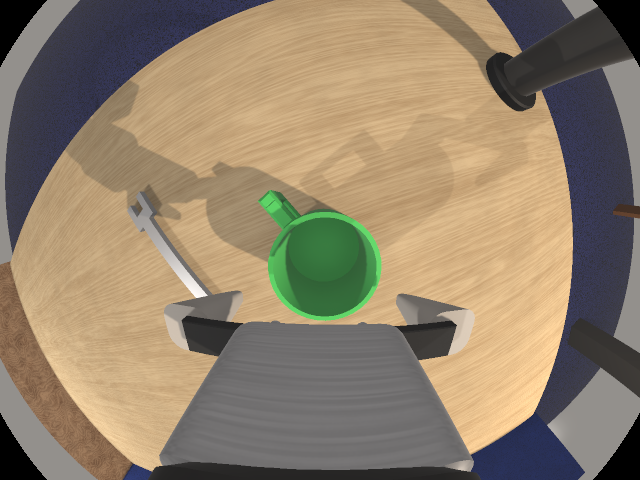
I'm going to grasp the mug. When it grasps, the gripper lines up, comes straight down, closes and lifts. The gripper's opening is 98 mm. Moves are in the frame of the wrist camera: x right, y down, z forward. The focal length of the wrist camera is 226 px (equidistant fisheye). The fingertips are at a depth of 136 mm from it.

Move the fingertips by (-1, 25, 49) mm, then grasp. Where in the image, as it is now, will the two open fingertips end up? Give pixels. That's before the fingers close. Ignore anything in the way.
(261, 310) and (375, 312)

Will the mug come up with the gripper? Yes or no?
No

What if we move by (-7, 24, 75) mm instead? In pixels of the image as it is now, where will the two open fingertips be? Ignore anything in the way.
(262, 301) and (362, 304)

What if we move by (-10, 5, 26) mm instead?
(241, 293) and (371, 297)

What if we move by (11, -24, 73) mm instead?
(279, 253) and (383, 254)

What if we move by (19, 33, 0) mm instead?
(274, 345) and (417, 342)

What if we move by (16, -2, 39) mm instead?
(277, 283) and (399, 284)

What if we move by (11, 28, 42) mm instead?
(273, 317) and (390, 317)

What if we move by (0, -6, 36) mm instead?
(257, 278) and (382, 280)

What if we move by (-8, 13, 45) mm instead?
(252, 298) and (368, 301)
